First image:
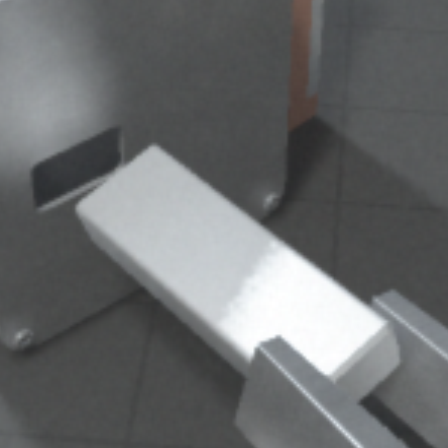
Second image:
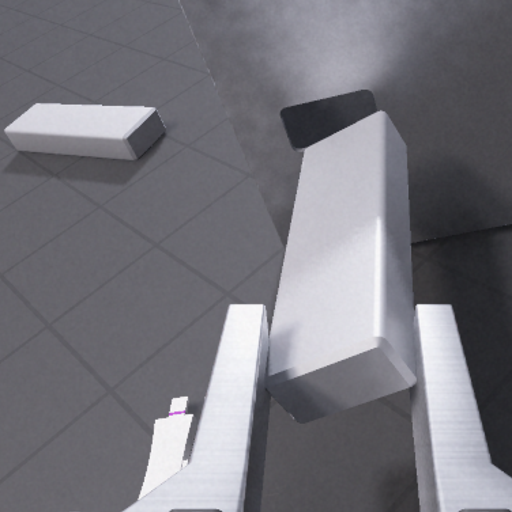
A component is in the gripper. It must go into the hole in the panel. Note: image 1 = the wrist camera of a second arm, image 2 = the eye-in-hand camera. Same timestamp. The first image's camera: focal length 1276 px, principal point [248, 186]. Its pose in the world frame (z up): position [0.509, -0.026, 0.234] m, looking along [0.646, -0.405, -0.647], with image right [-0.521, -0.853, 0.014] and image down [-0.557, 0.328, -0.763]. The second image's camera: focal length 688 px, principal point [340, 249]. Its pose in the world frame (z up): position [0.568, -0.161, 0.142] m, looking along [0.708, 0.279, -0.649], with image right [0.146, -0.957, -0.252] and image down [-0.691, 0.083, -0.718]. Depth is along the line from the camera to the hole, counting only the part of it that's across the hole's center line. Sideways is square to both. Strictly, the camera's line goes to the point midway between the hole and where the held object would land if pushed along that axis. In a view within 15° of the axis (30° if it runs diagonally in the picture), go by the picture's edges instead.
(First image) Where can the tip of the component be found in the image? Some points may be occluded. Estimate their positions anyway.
[122, 191]

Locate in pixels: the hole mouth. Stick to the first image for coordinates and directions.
[79, 168]

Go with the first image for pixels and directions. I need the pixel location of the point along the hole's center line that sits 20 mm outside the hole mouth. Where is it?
[131, 214]

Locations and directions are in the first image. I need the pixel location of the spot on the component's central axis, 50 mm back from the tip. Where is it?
[259, 304]

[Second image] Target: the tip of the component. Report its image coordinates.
[355, 147]

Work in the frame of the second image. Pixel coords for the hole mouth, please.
[331, 121]

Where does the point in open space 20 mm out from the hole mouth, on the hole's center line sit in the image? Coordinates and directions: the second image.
[330, 166]

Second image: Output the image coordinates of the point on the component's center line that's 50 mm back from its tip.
[345, 274]

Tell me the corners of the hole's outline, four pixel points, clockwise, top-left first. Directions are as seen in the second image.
[277, 109], [371, 87], [383, 134], [293, 153]

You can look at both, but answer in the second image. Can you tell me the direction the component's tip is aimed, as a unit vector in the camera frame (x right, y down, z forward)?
[0.05, -0.62, 0.79]

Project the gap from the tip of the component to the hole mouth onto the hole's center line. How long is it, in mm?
8.6 mm

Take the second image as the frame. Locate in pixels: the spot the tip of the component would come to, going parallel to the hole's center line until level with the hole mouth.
[354, 129]

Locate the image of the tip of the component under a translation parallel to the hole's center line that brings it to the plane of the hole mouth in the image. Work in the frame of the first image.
[100, 172]

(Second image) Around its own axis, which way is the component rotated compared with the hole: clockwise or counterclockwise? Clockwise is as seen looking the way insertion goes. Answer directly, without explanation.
Counterclockwise

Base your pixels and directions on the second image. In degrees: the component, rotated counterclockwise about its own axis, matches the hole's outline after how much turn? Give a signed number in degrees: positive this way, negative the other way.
-16.6

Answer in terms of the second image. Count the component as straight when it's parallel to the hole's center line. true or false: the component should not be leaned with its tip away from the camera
true

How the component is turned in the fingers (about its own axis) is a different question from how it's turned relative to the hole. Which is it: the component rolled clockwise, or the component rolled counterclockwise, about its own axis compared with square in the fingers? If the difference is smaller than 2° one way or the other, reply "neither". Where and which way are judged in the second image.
Counterclockwise

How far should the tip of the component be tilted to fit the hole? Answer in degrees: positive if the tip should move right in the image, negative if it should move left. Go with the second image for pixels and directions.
-2.9°

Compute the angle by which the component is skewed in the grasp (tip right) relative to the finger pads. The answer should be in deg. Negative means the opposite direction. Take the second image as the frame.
3.1

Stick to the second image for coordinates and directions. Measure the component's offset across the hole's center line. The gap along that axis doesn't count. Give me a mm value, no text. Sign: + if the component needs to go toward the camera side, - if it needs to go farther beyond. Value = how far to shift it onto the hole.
2.3

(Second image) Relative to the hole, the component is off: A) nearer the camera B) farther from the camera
B

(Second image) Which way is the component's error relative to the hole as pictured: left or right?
Right

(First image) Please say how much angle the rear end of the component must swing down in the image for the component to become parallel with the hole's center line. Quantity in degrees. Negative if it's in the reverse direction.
0.9

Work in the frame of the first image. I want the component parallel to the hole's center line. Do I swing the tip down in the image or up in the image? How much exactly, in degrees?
Up, 0.9°

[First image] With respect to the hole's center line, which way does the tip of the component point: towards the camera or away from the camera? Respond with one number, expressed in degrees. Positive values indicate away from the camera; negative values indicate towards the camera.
4.9

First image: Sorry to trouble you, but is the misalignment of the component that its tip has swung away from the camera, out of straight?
Yes
